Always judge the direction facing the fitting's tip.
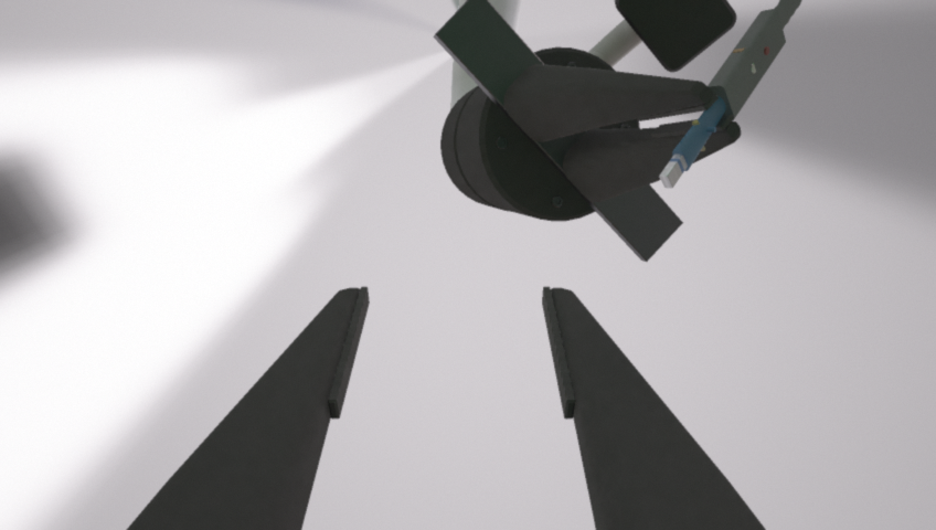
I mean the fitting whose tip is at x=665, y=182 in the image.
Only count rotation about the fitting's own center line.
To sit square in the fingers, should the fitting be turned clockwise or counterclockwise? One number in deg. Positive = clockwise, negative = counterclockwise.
-19
